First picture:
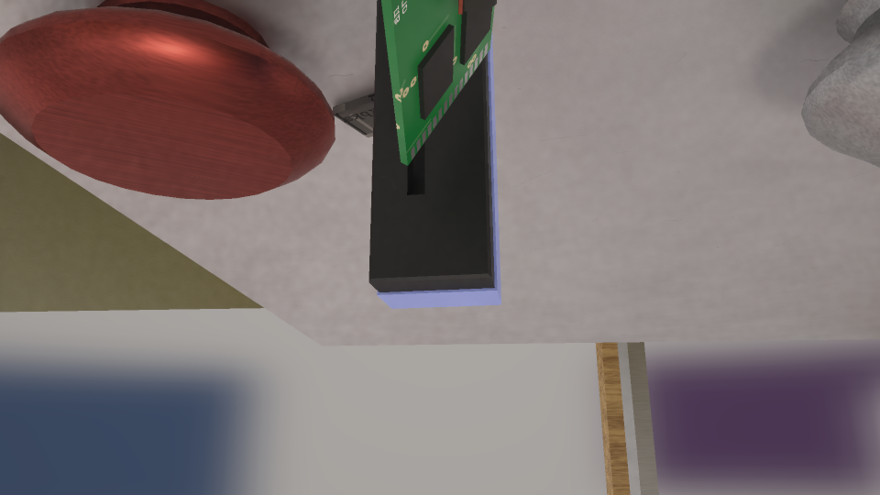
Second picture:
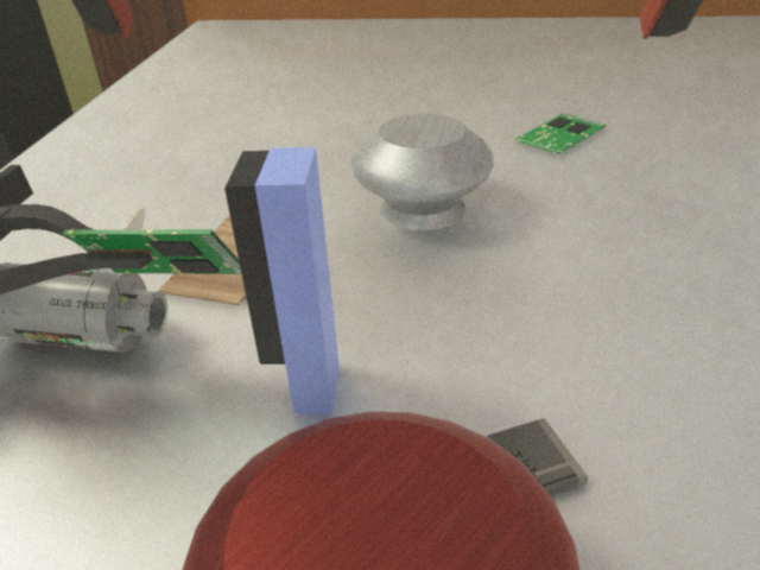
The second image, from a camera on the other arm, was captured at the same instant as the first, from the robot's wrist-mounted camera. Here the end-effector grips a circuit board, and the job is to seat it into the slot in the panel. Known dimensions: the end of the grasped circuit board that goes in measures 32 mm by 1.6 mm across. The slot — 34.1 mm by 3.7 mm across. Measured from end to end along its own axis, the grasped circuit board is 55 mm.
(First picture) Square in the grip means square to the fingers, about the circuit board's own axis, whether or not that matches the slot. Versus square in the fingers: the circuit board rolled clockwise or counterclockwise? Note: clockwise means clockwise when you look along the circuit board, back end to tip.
Clockwise
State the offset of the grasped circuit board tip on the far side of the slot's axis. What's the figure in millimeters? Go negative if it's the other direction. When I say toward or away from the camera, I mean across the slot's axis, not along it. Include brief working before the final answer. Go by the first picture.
The first picture: tip at (447, 104), slot at (416, 120)
The second picture: tip at (231, 253), slot at (249, 268)
Let g be the gap along the axis, d the offset away from the first picture's camera, and s the offset to the right in the first picture
s ≈ 7.0 mm
In the first picture it looks 0.7 mm out along the axis: 0.5 g + 0.86 d - 0.04 s = 0.7
In the second picture it looks 5.8 mm out along the axis: 0.97 g - 0.08 d - 0.24 s = 5.8
Solving: g = 7.4 mm, d = -3.2 mm
Final answer: -3.2
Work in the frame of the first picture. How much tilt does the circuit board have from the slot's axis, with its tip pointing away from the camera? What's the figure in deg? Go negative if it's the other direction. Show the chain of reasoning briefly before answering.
If it were straight, the circuit board would be seen about 31° from end-on
It's seen about 34° from end-on
Its back end leans 34 - 31 = 3° farther from the camera, so its tip points closer to the camera
Final answer: -3
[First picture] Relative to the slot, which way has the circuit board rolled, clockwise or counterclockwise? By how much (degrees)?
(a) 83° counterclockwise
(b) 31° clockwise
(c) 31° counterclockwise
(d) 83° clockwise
b
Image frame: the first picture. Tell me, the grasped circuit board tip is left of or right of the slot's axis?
Right
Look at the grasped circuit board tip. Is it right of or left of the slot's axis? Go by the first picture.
Right
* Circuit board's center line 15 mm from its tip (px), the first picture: (447, 55)
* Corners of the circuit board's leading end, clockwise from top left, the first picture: (483, 46), (490, 49), (407, 166), (400, 162)
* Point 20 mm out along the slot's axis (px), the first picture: (396, 68)
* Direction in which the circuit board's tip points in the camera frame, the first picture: [0.00, 0.37, 0.93]
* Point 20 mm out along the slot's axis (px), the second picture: (190, 268)
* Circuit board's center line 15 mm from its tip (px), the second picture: (191, 253)
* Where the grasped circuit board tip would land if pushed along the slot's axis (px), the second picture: (253, 252)
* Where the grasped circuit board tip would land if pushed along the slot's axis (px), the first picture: (451, 121)
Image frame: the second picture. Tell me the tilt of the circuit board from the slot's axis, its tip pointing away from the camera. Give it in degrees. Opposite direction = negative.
-10
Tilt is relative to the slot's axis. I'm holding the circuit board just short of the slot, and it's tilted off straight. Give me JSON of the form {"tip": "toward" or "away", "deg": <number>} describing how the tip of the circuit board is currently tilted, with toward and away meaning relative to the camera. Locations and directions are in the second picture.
{"tip": "toward", "deg": 10}
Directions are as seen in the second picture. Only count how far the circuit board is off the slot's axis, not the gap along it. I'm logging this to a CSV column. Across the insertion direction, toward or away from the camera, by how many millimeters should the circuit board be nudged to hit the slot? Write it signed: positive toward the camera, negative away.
5.8
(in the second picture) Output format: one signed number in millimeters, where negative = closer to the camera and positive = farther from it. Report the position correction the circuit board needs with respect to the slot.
-5.8
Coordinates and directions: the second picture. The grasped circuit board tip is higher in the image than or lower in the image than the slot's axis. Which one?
Higher
